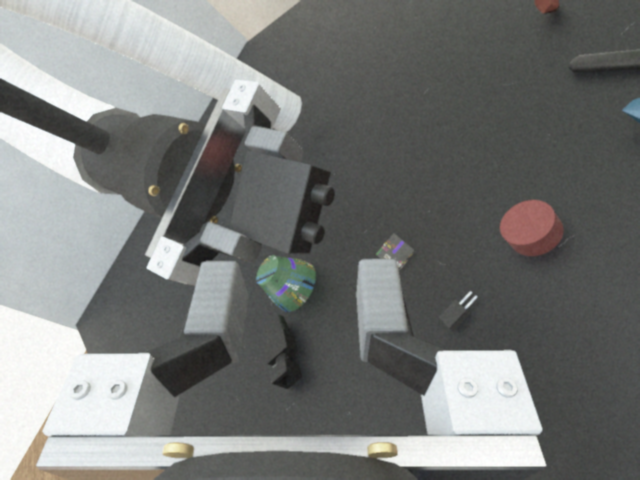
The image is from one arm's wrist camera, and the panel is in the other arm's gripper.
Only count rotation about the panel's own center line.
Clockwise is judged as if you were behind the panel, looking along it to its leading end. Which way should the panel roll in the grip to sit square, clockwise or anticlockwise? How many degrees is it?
16 deg anticlockwise
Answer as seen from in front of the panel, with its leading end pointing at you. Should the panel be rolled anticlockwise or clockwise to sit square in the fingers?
Clockwise
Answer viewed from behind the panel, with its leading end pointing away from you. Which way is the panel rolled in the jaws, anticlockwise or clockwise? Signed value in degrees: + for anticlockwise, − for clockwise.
-16
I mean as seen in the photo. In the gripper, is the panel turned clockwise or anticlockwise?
Anticlockwise
